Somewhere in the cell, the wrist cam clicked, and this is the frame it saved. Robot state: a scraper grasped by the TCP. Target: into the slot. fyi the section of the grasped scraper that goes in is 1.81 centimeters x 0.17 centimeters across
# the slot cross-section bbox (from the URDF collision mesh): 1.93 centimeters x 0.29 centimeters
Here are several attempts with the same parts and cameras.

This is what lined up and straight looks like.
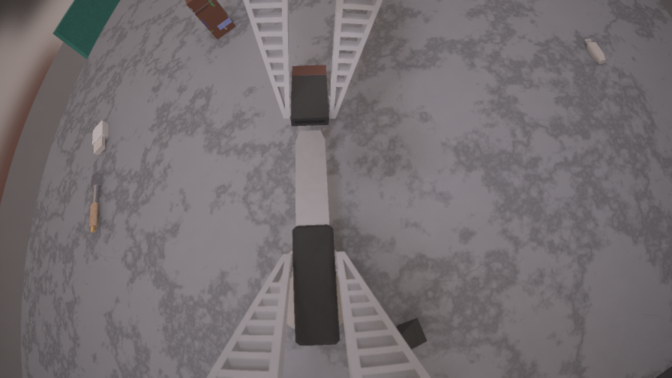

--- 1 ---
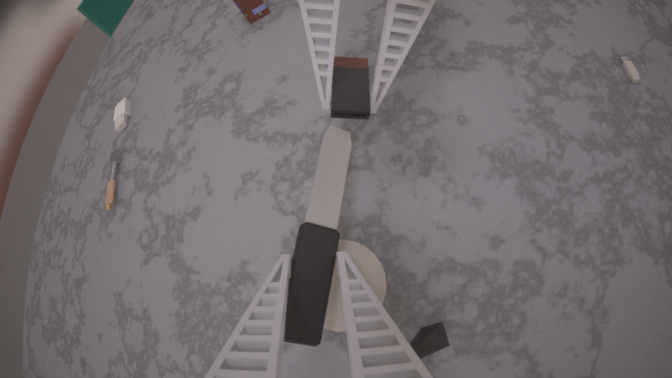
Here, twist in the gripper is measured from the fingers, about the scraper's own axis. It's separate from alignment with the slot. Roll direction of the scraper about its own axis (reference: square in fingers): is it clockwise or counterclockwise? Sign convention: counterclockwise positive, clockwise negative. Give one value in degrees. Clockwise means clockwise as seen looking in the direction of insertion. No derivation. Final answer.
-19
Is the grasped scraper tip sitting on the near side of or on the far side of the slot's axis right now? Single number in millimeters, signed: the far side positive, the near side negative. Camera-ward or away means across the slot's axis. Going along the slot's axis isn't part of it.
2
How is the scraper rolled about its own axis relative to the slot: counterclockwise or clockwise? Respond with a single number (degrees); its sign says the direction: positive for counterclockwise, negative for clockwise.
-19
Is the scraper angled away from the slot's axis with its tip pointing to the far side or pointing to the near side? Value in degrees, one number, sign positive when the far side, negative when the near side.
-1
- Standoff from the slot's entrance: 10 mm
